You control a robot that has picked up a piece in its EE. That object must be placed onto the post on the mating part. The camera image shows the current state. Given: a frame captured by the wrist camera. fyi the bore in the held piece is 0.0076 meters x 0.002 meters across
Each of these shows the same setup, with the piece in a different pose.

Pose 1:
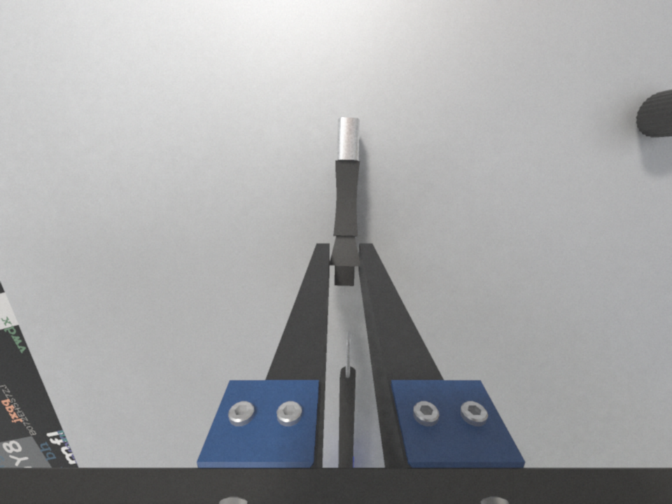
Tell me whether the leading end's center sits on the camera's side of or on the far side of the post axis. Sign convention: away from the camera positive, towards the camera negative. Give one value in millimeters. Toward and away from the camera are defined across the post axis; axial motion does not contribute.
0.2
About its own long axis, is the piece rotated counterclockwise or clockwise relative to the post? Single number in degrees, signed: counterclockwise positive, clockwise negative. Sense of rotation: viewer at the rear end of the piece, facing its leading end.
5
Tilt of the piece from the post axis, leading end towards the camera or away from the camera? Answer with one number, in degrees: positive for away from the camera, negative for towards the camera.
-15
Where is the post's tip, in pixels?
[348, 334]
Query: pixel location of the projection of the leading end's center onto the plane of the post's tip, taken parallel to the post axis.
[342, 334]

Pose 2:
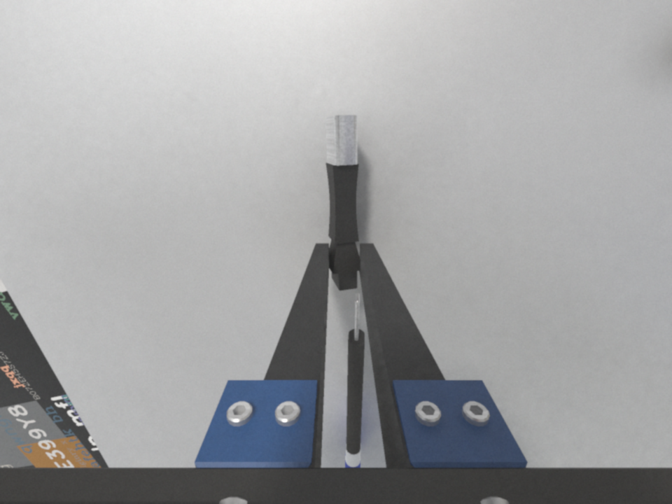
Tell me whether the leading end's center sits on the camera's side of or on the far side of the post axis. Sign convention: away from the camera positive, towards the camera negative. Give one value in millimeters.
8.0
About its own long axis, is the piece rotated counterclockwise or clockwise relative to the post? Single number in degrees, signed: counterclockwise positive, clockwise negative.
19
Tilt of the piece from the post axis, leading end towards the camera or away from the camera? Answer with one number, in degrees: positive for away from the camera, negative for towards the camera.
-2
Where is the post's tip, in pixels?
[357, 296]
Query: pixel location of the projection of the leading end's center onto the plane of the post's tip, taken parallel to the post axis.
[344, 287]

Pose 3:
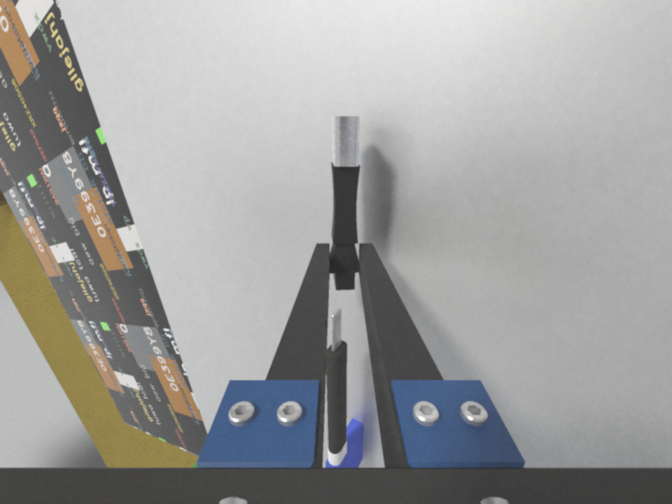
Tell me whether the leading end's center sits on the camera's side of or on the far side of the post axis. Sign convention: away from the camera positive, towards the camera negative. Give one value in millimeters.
3.7
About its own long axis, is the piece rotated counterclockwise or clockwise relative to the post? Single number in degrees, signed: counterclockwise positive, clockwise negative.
34
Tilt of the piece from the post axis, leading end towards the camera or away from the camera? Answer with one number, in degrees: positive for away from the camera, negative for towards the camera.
-1
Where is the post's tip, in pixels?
[336, 311]
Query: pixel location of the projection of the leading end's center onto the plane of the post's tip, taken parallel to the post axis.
[343, 306]

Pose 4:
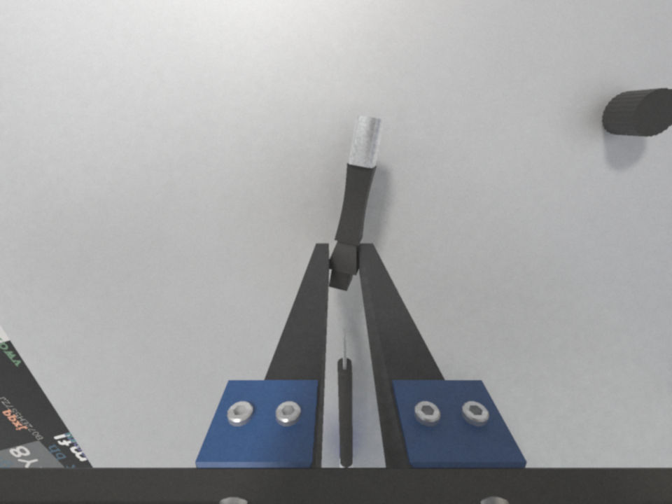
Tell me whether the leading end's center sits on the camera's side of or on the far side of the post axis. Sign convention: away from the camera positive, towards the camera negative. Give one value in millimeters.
-3.3
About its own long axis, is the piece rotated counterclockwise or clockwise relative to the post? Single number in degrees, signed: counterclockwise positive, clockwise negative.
-13
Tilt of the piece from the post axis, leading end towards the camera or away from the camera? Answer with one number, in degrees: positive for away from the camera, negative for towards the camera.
-2
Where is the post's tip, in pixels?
[344, 332]
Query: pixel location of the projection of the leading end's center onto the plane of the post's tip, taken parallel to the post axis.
[341, 336]
